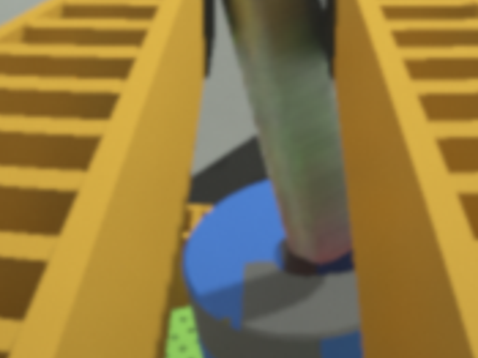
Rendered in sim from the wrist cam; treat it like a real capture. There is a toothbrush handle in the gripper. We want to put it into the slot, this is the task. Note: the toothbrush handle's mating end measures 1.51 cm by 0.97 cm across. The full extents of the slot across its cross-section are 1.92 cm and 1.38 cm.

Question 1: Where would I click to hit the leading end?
(331,248)
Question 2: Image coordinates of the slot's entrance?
(323,251)
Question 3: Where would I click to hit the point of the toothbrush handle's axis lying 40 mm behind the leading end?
(286,57)
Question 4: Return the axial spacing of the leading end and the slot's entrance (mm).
5.6 mm
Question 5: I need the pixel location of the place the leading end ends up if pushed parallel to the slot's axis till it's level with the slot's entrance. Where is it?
(332,270)
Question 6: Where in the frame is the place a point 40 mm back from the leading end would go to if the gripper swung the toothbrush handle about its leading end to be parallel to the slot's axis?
(316,53)
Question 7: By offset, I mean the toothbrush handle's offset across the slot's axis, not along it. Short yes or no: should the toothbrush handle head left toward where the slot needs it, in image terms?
Yes
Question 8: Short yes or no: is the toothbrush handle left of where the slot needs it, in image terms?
No
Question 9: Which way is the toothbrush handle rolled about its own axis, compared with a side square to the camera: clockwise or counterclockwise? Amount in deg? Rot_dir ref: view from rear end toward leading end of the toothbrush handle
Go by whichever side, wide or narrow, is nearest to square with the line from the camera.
counterclockwise, 21°
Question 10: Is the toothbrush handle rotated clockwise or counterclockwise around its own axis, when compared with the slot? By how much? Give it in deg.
counterclockwise, 27°
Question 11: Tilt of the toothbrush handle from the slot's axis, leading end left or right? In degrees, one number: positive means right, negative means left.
7
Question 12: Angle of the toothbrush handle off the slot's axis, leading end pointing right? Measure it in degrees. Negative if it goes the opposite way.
7
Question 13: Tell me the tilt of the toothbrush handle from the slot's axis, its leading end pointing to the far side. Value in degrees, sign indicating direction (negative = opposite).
0
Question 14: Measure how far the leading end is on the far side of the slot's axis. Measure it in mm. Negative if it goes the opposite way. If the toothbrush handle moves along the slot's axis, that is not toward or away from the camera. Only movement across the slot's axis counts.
-5.6
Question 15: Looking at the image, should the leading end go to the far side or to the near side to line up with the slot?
far side
